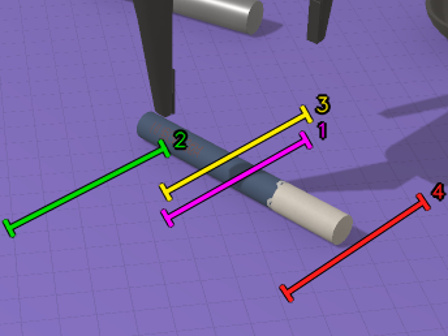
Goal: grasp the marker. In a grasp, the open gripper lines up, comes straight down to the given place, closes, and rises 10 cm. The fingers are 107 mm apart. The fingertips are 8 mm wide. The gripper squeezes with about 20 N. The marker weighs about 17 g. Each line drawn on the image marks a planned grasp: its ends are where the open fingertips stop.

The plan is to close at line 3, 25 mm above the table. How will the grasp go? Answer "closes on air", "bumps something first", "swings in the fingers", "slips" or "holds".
closes on air
